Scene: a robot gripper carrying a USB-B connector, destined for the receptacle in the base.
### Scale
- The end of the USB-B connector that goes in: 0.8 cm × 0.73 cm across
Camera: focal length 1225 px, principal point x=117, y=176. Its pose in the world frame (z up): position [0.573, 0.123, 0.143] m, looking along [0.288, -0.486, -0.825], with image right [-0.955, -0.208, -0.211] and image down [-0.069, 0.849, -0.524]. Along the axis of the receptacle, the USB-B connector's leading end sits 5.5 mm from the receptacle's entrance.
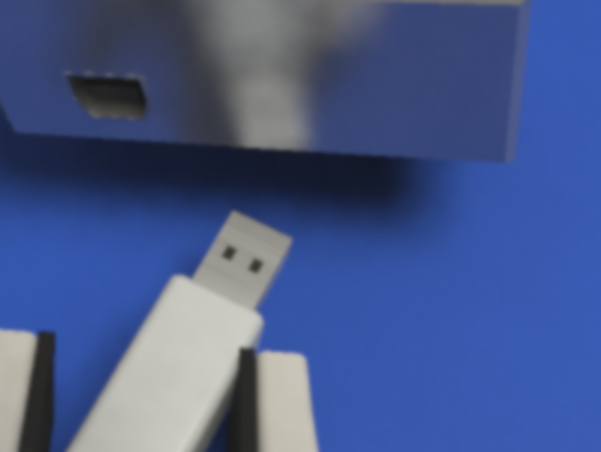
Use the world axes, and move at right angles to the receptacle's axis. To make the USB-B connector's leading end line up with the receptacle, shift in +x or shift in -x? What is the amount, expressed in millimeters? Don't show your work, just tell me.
16.0 mm +x
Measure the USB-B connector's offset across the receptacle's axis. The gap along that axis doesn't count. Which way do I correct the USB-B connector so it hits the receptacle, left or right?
left
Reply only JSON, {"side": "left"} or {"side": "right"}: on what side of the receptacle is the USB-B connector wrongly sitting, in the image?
{"side": "right"}
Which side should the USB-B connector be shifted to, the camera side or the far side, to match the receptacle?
The camera side, 15.8 mm.
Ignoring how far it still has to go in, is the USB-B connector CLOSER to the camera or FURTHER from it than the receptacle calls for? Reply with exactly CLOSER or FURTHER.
FURTHER
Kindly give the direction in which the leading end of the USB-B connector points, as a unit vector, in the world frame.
[-0.29, -0.95, -0.09]
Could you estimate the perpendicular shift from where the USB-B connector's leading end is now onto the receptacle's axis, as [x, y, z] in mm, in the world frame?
[16.0, 0.0, 20.8]
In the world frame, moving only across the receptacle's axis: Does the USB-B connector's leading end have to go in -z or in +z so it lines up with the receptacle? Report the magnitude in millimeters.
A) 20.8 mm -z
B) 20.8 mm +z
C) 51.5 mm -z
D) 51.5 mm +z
B
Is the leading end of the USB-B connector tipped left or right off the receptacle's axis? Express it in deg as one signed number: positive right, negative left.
17.5
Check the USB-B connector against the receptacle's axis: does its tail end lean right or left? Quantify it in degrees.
17.5° left
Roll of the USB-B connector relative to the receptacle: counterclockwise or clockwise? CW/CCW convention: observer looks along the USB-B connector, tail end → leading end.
clockwise
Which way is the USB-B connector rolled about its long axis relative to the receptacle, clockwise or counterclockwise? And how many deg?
11.6° clockwise
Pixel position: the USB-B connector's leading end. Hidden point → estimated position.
x=260, y=237
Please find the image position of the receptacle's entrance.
x=110, y=97
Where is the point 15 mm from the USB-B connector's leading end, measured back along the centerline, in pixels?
x=204, y=335
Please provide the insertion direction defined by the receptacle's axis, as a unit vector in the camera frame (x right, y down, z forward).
[0.21, -0.85, 0.49]
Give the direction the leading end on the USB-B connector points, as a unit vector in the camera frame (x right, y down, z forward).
[0.49, -0.74, 0.46]
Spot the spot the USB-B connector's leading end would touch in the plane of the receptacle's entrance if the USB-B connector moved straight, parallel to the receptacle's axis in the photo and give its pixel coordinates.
x=267, y=199
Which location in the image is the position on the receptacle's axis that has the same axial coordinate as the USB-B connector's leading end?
x=99, y=137
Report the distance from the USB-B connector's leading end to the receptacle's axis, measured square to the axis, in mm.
26.2
